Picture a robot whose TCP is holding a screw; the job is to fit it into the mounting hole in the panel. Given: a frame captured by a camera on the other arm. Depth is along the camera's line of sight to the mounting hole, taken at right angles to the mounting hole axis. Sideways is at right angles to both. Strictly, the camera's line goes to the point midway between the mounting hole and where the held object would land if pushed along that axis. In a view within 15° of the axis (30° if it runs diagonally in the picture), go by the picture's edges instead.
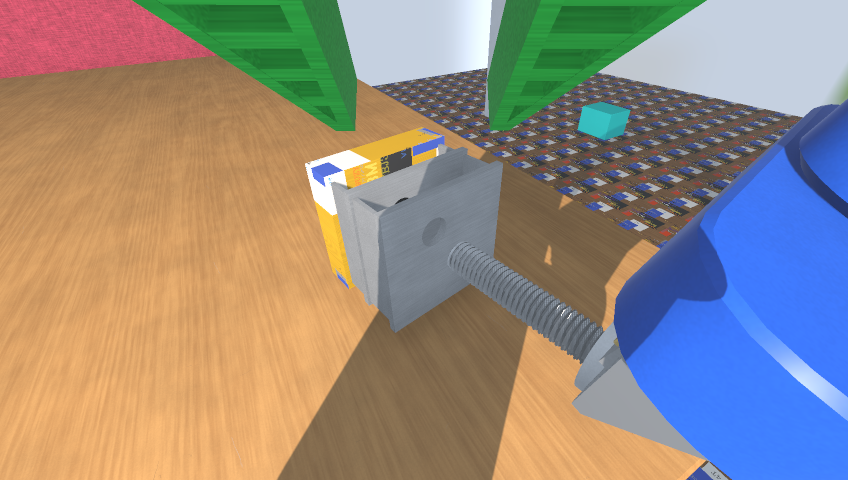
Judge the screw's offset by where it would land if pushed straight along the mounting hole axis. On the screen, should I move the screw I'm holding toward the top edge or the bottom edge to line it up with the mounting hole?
top

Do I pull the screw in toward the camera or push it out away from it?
Push it out away from the camera, 2.6 mm.

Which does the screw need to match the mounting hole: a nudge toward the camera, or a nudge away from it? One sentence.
It needs a nudge away from the camera.
